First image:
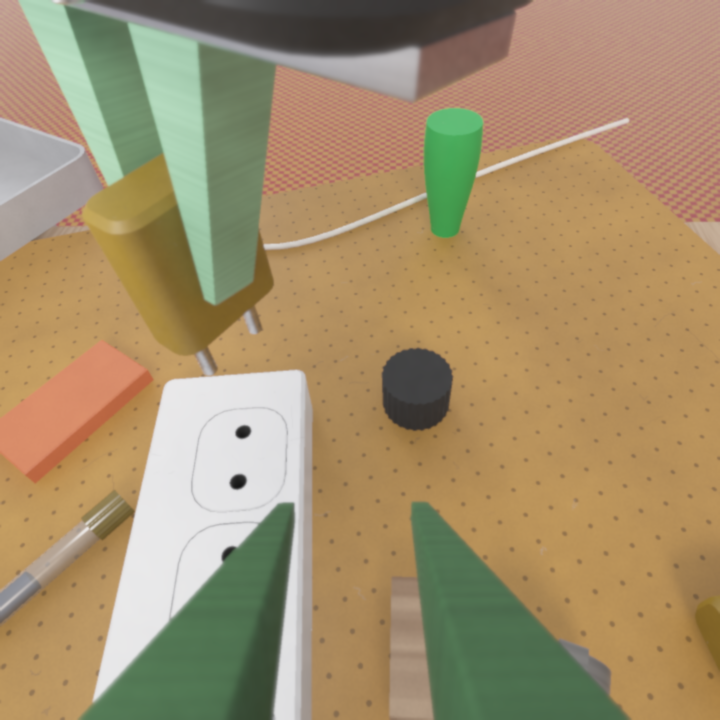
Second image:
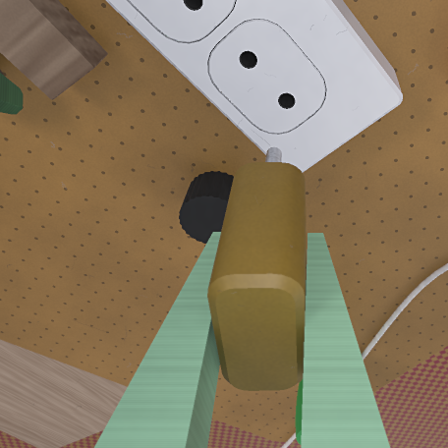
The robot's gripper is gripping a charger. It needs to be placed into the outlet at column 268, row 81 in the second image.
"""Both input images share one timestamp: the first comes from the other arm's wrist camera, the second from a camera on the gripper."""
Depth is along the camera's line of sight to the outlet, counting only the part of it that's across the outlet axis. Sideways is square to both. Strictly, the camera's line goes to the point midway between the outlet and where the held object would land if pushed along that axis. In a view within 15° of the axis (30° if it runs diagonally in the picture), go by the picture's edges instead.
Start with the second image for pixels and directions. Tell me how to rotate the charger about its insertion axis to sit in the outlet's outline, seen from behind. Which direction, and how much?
Counterclockwise, 40.1 degrees
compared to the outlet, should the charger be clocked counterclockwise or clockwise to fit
counterclockwise
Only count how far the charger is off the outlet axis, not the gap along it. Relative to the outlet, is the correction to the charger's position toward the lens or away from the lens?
Toward the lens
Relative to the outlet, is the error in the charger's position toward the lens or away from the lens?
Away from the lens
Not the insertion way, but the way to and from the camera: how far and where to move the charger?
13.4 mm closer to the camera
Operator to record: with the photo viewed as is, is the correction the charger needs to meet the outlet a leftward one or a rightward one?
Leftward
